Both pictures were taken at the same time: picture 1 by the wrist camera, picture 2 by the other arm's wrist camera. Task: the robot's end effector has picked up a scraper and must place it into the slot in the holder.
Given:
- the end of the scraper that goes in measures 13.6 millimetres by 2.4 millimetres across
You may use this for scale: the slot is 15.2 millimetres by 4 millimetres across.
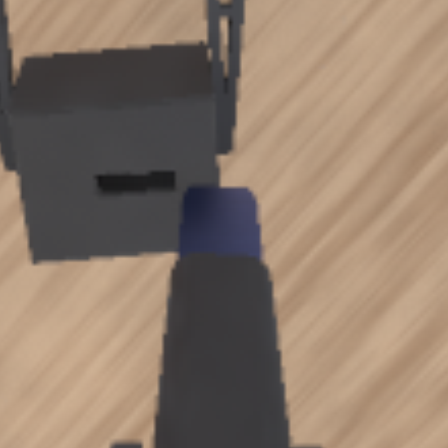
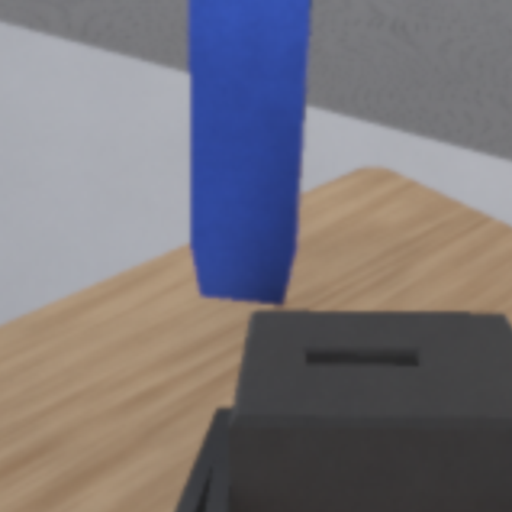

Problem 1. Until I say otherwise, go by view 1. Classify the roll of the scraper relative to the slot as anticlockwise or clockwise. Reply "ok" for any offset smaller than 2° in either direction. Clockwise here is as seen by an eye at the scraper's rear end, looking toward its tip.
Clockwise
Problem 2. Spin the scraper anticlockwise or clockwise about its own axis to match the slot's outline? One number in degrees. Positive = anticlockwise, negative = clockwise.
7
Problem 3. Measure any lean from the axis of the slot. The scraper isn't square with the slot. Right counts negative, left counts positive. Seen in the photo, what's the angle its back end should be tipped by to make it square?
-3°
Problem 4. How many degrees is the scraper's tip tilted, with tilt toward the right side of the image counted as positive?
3°
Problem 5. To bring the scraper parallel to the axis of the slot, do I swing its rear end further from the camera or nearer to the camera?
Further
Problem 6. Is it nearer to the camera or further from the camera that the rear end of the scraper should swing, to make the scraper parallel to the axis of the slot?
Further
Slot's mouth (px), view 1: [136, 183]
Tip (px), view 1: [219, 189]
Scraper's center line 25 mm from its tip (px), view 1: [219, 237]
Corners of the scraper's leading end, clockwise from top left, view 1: [190, 184], [248, 188], [248, 193], [190, 190]
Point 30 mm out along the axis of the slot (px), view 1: [135, 259]
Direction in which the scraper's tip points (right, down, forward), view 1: [0.04, -0.36, 0.93]
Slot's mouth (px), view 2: [362, 356]
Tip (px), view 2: [242, 299]
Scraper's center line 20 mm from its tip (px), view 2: [246, 155]
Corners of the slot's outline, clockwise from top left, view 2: [306, 349], [416, 350], [419, 363], [306, 362]
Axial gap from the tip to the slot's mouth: 8.7 mm
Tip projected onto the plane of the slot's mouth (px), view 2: [243, 360]
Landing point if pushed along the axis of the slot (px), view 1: [216, 169]
